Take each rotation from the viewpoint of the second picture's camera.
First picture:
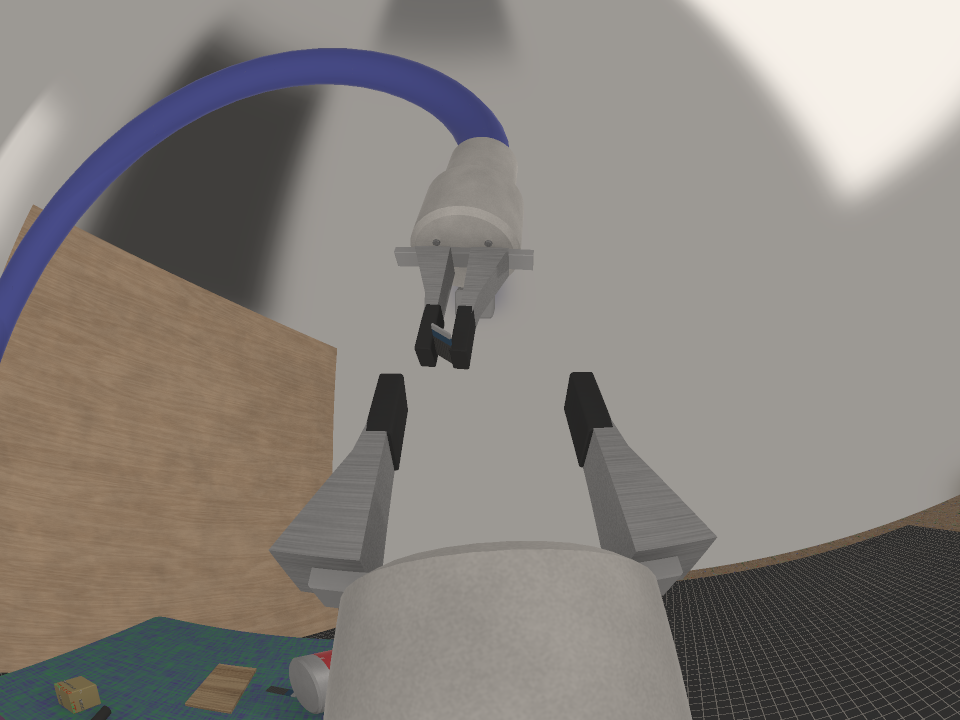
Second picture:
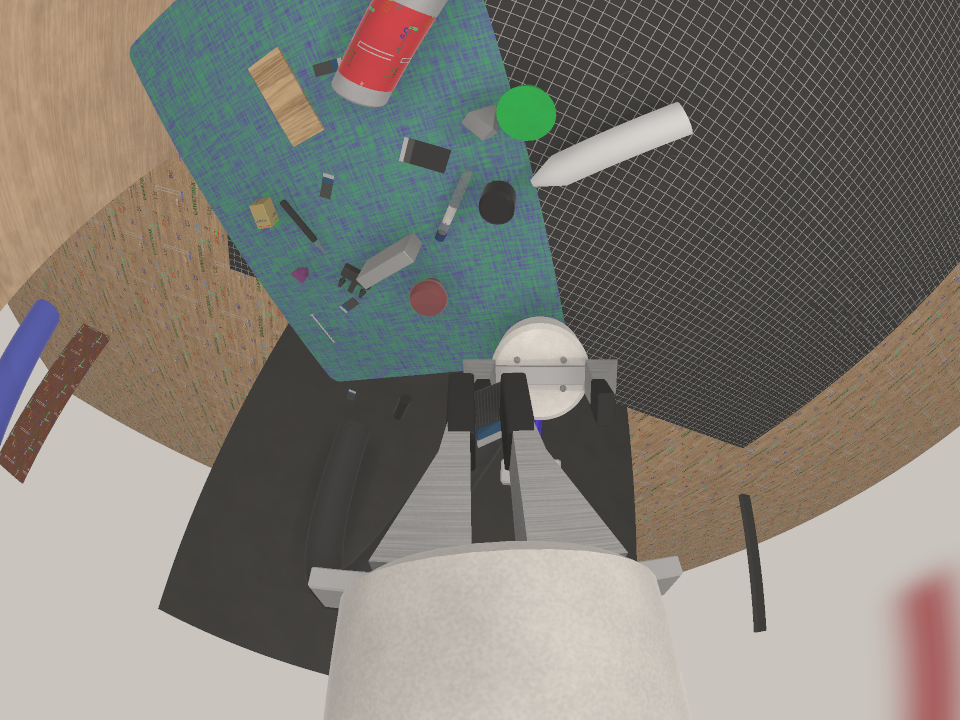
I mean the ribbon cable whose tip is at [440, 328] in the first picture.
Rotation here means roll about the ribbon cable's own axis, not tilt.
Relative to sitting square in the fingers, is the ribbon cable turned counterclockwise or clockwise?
counterclockwise
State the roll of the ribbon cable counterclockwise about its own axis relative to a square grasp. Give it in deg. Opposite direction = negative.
+28
